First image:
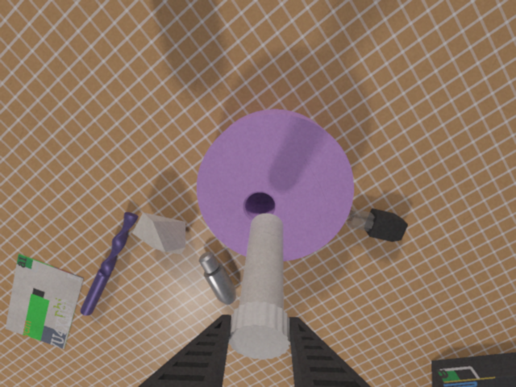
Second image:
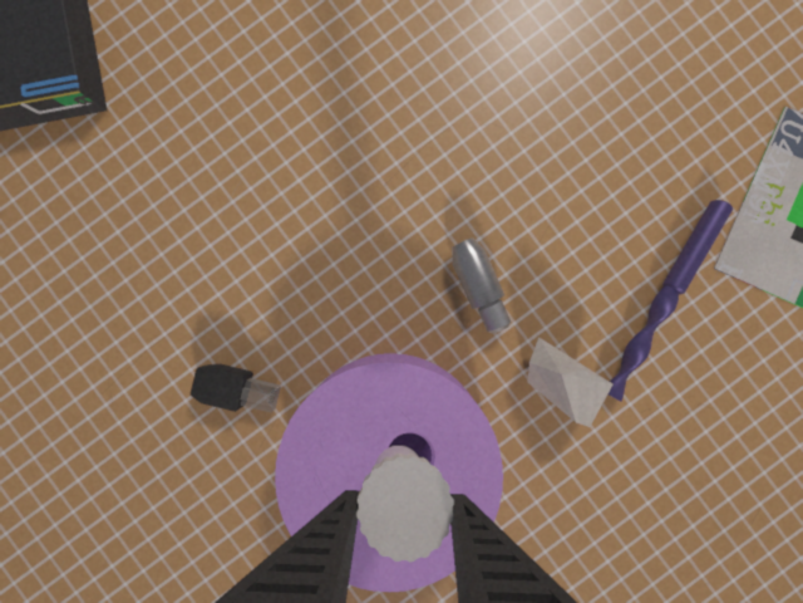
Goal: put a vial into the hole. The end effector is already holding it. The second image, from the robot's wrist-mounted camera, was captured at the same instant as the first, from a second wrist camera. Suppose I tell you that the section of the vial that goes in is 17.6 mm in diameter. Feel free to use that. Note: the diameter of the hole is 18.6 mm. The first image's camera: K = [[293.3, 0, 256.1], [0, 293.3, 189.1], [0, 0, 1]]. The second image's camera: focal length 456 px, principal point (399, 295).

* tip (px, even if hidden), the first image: (267, 225)
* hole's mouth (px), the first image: (260, 207)
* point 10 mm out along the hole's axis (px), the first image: (259, 214)
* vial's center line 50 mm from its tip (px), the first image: (261, 306)
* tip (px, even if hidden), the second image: (398, 470)
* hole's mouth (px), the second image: (409, 456)
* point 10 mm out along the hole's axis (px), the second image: (410, 465)
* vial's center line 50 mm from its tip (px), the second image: (403, 496)
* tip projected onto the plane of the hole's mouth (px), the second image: (398, 452)
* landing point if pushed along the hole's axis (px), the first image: (267, 209)

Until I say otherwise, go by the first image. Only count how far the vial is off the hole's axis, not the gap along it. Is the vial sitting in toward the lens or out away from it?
out

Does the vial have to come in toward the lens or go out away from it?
in

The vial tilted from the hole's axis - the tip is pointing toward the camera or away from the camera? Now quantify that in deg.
toward, 13.3°

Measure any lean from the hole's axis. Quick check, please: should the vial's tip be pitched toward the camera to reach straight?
No

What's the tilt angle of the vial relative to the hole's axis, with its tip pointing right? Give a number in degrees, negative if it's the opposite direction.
1.0
